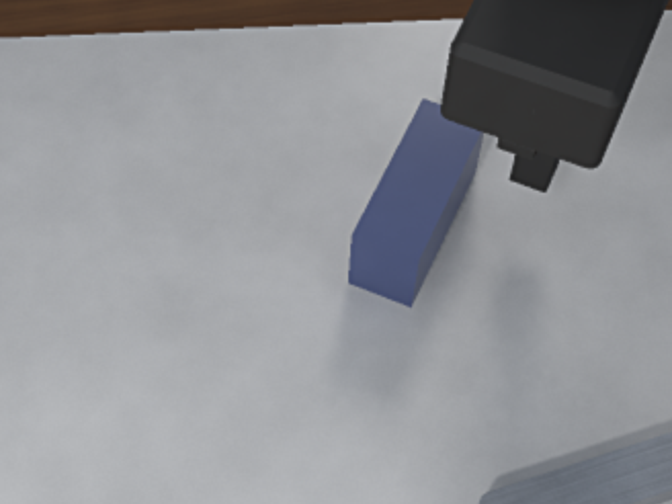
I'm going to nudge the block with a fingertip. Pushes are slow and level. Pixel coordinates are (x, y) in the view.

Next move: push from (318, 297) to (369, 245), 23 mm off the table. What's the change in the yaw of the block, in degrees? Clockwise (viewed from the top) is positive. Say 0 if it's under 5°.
0
